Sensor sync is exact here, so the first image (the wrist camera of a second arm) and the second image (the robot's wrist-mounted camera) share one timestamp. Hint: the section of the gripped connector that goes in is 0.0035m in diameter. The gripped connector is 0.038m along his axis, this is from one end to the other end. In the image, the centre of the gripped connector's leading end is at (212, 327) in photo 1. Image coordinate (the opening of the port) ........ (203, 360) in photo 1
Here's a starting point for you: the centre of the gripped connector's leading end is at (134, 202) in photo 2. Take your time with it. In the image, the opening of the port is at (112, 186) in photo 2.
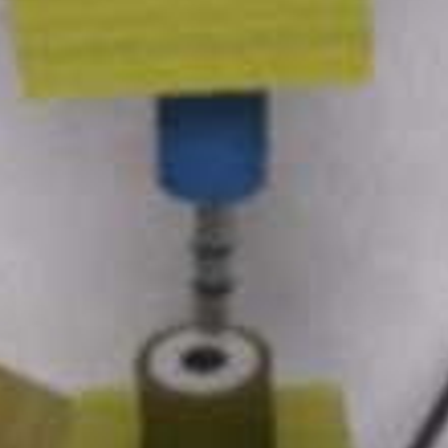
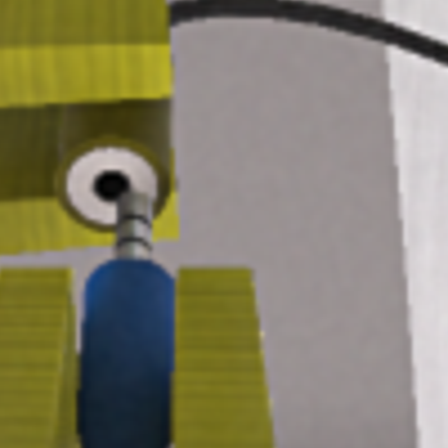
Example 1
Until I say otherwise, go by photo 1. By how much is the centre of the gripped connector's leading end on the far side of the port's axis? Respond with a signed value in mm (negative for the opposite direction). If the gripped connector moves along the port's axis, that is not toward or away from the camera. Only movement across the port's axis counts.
2
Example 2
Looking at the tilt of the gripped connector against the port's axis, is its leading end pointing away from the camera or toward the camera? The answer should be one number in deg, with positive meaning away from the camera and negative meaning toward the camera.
0
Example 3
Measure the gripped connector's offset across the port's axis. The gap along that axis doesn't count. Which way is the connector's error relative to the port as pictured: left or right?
Right
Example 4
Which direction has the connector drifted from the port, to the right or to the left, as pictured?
It has drifted to the right.
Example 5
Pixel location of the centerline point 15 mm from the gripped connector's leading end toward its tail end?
(212, 167)
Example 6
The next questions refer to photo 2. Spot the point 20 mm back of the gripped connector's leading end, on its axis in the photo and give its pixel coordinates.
(129, 337)
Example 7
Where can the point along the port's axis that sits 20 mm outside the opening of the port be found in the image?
(102, 312)
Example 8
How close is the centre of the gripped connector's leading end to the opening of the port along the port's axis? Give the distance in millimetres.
2 mm
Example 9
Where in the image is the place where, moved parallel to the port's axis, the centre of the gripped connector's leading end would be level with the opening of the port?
(135, 192)
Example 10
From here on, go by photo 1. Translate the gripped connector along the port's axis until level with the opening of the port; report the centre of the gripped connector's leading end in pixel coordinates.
(213, 344)
